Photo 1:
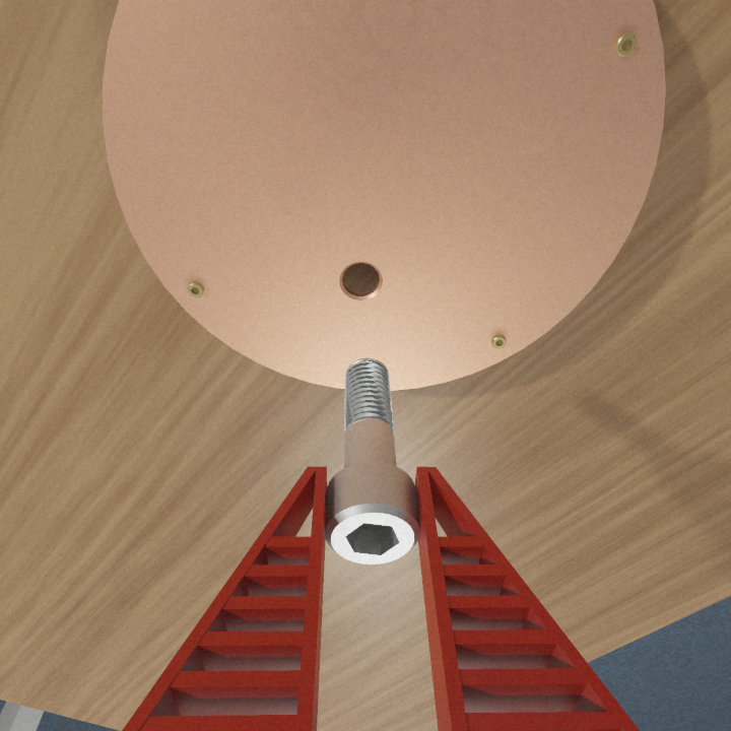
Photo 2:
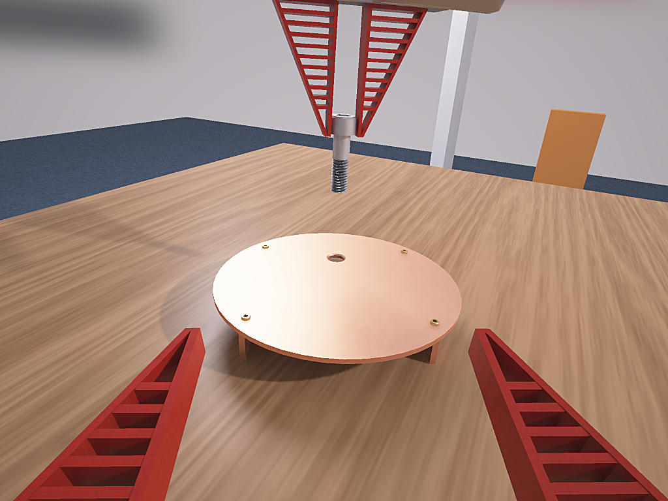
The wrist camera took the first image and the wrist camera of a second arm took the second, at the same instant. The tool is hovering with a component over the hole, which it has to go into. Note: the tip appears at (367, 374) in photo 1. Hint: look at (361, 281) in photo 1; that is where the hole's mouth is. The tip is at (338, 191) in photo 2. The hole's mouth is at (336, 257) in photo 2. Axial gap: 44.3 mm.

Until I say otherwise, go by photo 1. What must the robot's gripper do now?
Move the component 0.9 mm left. Then slide it straight in.
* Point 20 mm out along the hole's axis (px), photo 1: (361, 317)
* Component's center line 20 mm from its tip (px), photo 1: (369, 436)
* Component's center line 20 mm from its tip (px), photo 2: (340, 158)
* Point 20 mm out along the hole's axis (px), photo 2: (337, 228)
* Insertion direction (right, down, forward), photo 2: [-0.05, 0.91, 0.42]
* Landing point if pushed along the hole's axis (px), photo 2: (334, 257)
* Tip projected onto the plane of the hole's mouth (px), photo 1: (364, 282)
